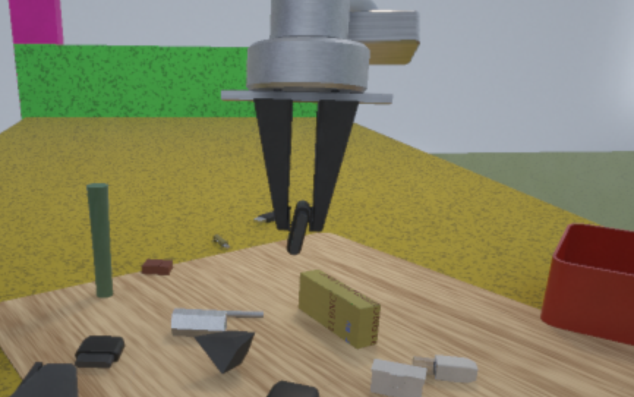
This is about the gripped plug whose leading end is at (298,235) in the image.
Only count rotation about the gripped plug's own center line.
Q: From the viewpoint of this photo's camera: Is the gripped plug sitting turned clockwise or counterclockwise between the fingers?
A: Clockwise

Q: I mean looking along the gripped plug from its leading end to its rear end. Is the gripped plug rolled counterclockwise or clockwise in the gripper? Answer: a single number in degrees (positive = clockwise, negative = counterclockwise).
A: 11

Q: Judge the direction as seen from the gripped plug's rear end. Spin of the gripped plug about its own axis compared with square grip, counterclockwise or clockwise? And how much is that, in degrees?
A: Counterclockwise, 11°
